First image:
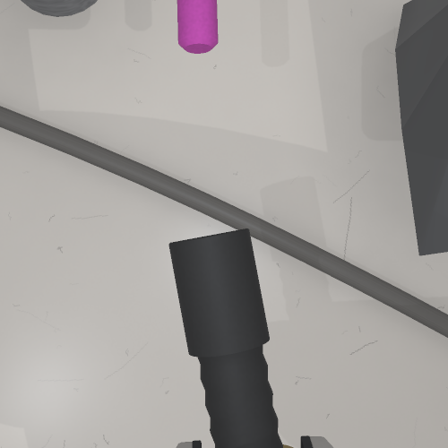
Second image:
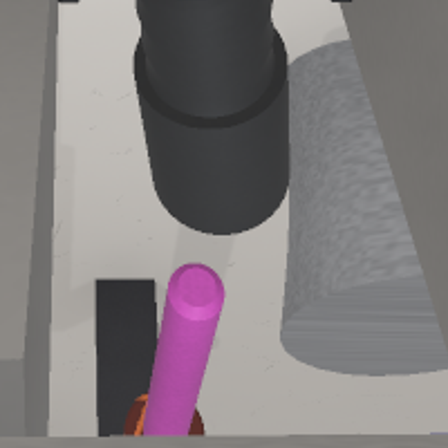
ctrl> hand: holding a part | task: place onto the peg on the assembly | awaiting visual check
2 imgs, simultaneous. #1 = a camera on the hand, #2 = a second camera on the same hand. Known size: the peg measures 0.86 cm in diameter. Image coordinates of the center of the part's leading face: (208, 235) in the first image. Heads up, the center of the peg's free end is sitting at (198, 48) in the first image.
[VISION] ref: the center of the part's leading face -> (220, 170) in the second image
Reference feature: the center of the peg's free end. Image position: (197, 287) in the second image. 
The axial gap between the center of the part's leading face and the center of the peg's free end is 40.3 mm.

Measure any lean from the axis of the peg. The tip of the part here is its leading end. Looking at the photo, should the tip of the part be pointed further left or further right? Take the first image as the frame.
It should be pointed further right.
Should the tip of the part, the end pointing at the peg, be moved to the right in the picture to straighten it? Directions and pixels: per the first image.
Yes
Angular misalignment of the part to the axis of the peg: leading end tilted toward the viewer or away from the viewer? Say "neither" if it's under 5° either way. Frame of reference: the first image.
neither
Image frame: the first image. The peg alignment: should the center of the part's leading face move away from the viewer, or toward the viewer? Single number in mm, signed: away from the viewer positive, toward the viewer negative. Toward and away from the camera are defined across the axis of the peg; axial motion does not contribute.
2.5
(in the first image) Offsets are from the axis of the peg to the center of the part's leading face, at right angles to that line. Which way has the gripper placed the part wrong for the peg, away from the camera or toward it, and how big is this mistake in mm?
Toward the camera, 2.5 mm.
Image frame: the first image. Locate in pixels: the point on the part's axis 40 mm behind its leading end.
(244, 429)
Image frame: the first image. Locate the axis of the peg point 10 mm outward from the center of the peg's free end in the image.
(199, 94)
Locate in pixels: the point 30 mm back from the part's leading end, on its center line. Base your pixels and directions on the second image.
(205, 19)
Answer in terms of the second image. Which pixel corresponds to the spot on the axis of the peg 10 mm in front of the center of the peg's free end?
(203, 258)
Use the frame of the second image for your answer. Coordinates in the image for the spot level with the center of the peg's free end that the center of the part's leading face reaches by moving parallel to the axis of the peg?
(190, 304)
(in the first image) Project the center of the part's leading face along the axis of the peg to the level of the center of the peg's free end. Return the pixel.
(203, 44)
